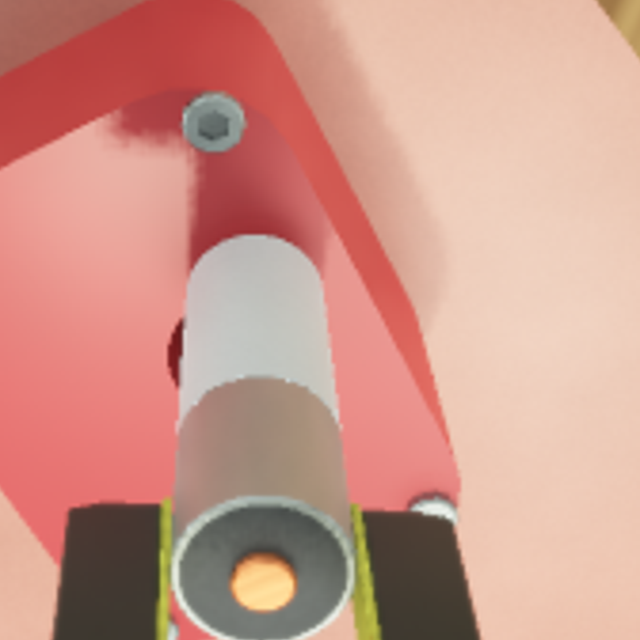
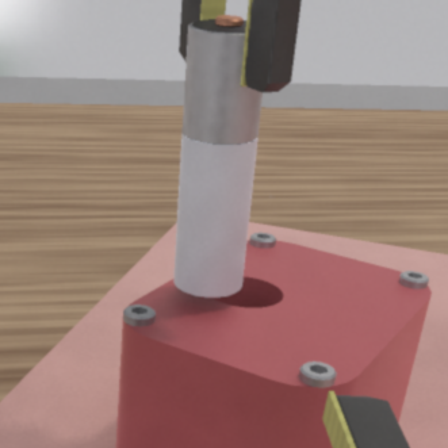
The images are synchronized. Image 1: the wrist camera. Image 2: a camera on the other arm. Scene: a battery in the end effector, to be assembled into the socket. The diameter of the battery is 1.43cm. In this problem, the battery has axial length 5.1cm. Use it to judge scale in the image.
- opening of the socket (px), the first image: (244, 356)
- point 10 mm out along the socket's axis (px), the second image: (250, 247)
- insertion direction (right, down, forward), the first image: [-0.03, -0.59, 0.81]

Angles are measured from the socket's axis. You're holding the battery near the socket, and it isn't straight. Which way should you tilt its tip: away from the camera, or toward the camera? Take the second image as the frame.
toward

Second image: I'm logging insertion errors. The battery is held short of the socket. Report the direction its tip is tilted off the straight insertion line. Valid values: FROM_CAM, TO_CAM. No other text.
FROM_CAM
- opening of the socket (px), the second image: (244, 291)

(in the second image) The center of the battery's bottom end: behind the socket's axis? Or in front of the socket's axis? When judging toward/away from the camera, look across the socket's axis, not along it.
in front

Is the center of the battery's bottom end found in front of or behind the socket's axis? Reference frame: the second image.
in front
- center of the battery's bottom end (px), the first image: (254, 295)
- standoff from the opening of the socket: 3 mm
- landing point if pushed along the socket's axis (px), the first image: (253, 282)

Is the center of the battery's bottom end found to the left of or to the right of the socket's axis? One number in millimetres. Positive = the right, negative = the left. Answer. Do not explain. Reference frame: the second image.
-8

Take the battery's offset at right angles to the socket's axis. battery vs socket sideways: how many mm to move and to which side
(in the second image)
8 mm, right
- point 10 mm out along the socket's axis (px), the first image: (247, 404)
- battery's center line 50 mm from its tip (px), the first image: (263, 577)
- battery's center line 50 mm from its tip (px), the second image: (228, 25)
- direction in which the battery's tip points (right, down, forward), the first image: [-0.01, -0.55, 0.83]
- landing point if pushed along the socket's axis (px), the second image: (206, 296)
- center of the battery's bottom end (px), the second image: (207, 283)

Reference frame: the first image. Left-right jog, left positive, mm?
2 mm

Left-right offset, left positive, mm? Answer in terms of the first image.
-2 mm

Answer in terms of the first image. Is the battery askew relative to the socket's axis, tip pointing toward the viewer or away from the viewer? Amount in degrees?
away, 3 degrees

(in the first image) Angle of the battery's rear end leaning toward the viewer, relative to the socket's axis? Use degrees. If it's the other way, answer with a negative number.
3
